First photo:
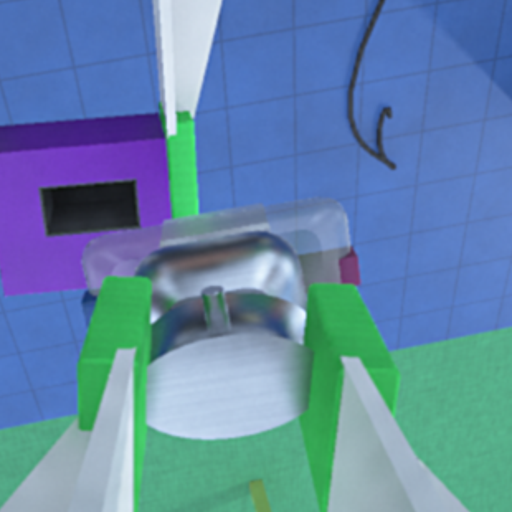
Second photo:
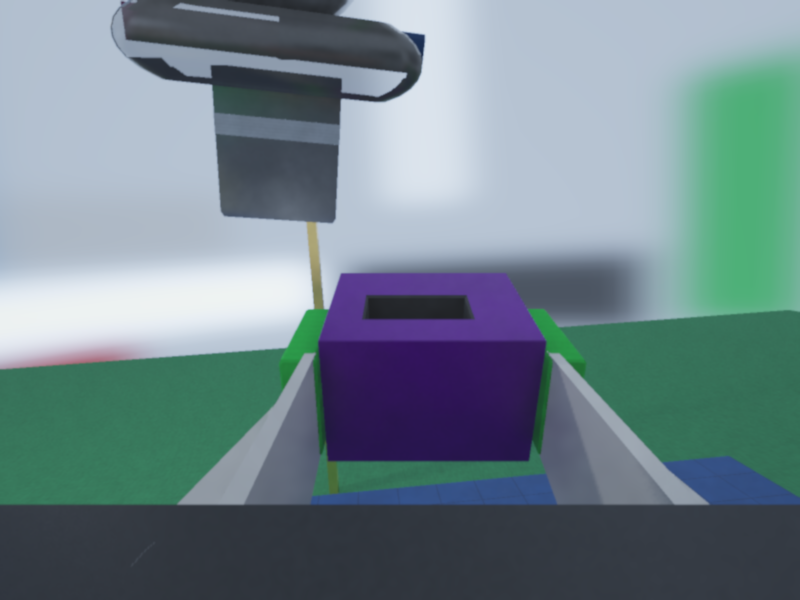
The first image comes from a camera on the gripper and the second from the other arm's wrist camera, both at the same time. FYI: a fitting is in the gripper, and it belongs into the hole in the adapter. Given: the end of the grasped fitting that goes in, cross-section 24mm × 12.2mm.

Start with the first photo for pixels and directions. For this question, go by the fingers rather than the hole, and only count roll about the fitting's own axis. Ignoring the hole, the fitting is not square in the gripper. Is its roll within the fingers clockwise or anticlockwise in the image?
Anticlockwise
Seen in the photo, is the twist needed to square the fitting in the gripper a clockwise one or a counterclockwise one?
It's a clockwise twist.
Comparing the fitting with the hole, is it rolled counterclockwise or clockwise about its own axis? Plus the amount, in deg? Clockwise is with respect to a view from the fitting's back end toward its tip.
Counterclockwise, 7 degrees
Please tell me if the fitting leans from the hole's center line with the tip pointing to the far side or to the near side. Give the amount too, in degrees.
Far side, 3 degrees
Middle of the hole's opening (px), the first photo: (90, 208)
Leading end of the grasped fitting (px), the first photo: (216, 234)
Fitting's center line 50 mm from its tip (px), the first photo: (223, 321)
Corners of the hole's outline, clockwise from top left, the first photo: (40, 189), (134, 180), (138, 226), (47, 235)
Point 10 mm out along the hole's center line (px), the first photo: (89, 220)
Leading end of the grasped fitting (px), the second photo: (282, 212)
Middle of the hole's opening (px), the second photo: (417, 306)
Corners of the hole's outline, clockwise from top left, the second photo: (368, 295), (464, 295), (472, 318), (364, 318)
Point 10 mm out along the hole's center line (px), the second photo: (418, 267)
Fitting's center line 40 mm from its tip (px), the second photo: (280, 5)
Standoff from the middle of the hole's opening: 22.6 mm
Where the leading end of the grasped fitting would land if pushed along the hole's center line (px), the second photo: (291, 303)
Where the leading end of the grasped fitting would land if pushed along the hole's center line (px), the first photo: (205, 204)
